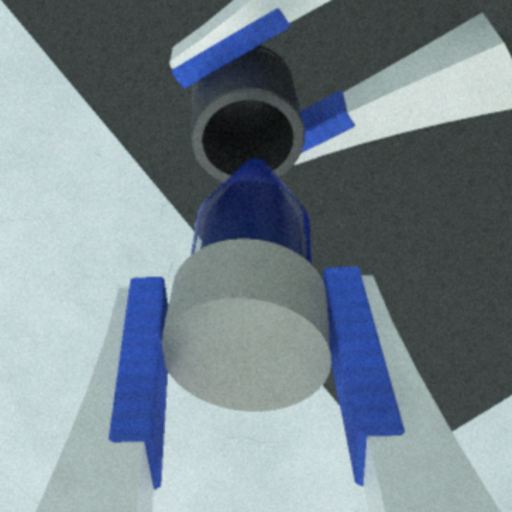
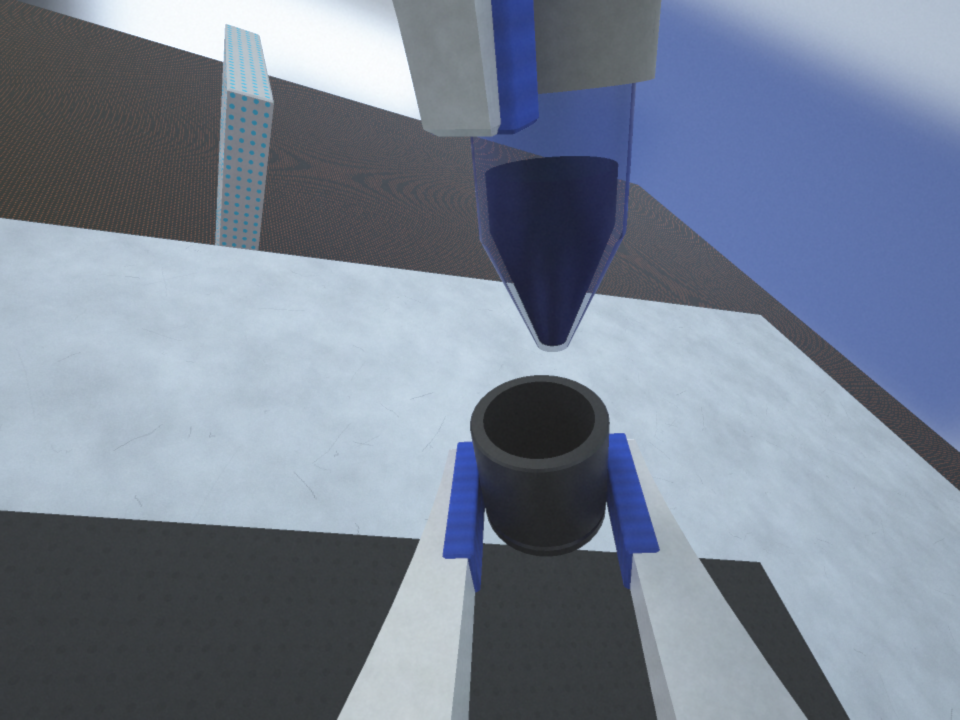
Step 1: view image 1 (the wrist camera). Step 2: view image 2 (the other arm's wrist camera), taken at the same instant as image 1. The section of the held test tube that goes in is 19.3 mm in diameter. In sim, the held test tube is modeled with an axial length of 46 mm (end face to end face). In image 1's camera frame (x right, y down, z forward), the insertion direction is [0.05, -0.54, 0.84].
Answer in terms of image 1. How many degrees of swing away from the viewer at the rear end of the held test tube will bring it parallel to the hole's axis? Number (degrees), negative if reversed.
-1
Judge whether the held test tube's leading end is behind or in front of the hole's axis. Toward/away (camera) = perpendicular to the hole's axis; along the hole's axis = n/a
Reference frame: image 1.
in front
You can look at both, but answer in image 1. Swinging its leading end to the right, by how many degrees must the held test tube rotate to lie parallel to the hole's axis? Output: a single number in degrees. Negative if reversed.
-6
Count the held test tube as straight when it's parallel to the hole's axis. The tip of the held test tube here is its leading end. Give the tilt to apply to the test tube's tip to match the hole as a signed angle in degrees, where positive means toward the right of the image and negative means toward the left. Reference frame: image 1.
-6°
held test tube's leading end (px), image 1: [255, 169]
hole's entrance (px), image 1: [247, 140]
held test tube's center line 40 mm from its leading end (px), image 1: [246, 327]
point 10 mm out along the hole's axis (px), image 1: [250, 165]
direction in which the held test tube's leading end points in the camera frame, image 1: [0.14, -0.56, 0.82]
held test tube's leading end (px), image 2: [552, 344]
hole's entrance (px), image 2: [538, 416]
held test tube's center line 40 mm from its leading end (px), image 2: [548, 26]
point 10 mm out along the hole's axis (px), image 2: [534, 372]
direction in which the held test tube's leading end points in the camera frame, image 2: [0.09, 0.85, 0.51]
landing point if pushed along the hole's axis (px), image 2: [556, 426]
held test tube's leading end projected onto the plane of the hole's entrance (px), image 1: [250, 124]
